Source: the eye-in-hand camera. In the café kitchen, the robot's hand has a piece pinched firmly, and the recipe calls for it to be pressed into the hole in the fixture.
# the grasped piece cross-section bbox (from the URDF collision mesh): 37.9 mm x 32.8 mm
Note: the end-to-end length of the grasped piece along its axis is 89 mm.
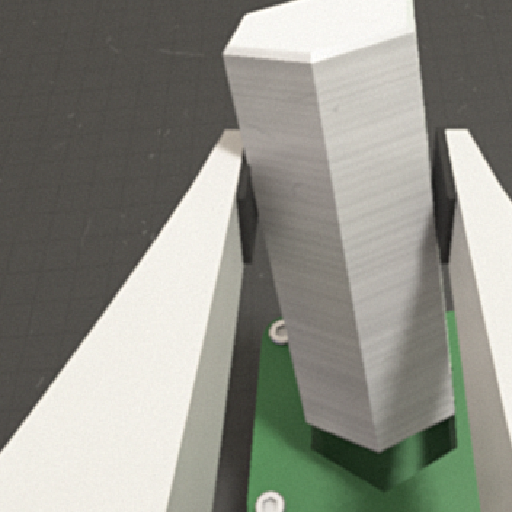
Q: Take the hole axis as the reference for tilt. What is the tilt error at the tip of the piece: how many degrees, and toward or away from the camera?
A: 24° toward the camera
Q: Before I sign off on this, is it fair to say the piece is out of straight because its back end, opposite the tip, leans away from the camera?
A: Yes
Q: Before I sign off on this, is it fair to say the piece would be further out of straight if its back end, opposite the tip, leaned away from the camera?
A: Yes
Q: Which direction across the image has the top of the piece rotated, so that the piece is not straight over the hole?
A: Left
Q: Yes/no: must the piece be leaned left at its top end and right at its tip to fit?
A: no
